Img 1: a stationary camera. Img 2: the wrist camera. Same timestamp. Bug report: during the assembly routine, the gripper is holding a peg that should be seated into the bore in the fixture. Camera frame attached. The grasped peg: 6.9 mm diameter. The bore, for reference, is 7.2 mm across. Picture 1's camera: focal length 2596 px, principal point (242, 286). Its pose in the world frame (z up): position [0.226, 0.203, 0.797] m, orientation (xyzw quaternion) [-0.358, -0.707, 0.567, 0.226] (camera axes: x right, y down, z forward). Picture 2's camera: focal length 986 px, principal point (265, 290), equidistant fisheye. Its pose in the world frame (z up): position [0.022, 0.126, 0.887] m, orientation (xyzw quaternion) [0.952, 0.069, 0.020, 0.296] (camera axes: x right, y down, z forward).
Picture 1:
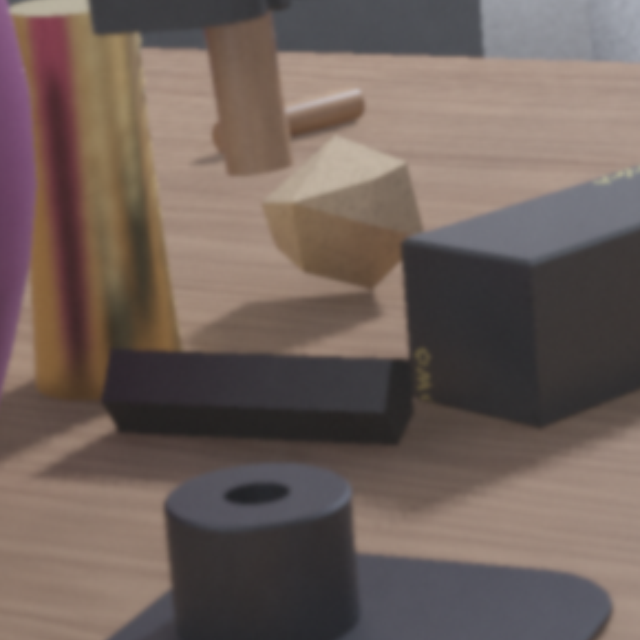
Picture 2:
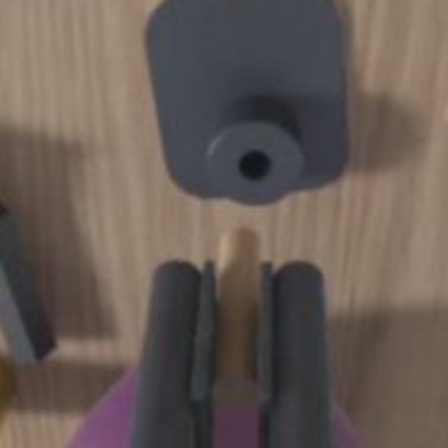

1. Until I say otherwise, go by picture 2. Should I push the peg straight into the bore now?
No. Swing the peg's rear end 4° to the near side, pivoting on its tip. Shift the peg 2.1 mm right and 2.5 mm to the far side. Then push it straight in.
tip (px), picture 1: (260, 168)
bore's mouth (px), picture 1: (256, 493)
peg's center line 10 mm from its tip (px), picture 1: (245, 71)
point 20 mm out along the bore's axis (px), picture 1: (240, 309)
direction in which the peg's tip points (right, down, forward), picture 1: [0.15, 0.97, 0.21]
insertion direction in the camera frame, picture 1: [0.09, 0.96, 0.26]
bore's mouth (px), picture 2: (255, 165)
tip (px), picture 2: (241, 243)
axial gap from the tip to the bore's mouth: 34.5 mm
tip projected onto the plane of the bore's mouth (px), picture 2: (245, 154)
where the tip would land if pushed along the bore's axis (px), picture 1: (288, 489)
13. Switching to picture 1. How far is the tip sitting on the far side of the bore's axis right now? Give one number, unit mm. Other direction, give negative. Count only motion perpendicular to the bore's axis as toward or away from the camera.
0.3
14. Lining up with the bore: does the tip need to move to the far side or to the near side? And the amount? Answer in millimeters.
near side, 0.3 mm
